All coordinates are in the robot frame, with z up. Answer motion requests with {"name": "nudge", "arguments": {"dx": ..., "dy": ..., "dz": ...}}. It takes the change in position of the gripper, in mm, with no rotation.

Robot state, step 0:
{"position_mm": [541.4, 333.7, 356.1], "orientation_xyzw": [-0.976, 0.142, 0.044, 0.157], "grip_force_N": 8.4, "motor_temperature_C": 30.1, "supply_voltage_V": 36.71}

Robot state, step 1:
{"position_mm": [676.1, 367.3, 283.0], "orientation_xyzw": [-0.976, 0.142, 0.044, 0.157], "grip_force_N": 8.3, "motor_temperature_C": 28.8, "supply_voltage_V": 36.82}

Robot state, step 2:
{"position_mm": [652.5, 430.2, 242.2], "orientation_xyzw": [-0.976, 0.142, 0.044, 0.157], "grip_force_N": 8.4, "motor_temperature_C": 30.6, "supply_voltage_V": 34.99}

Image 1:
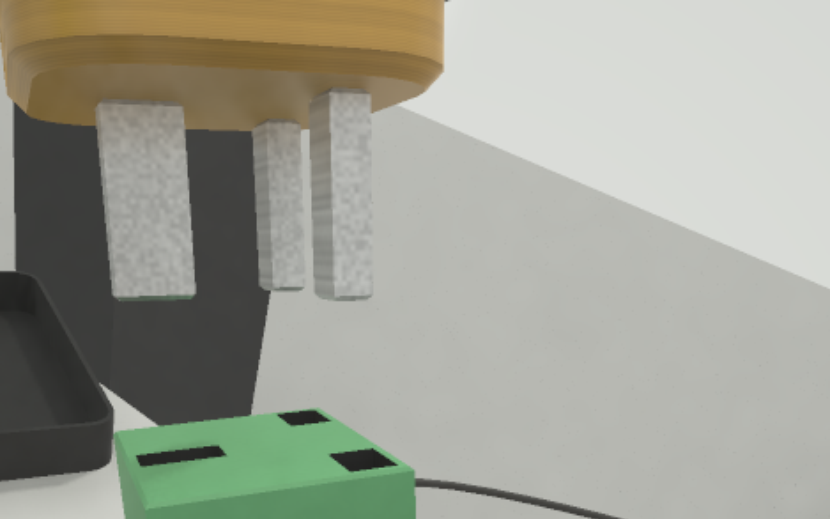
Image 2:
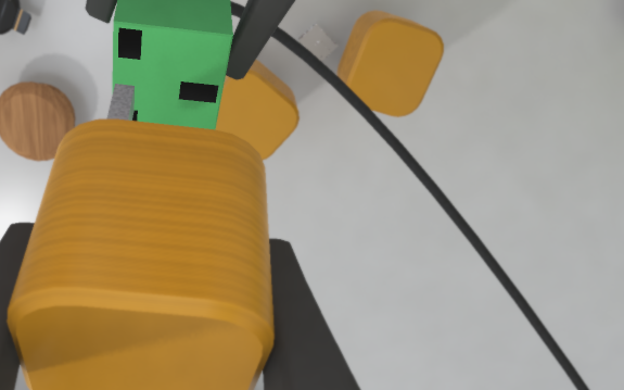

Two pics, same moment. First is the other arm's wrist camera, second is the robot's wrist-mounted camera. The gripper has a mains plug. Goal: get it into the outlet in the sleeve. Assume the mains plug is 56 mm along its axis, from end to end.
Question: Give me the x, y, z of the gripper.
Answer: [652.5, 430.2, 242.2]

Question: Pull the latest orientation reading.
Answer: [-0.976, 0.142, 0.044, 0.157]

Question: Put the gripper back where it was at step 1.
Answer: {"name": "nudge", "arguments": {"dx": 23.6, "dy": -62.9, "dz": 40.8}}

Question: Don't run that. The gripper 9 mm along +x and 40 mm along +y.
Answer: {"name": "nudge", "arguments": {"dx": 9.0, "dy": 40.0, "dz": 0.0}}
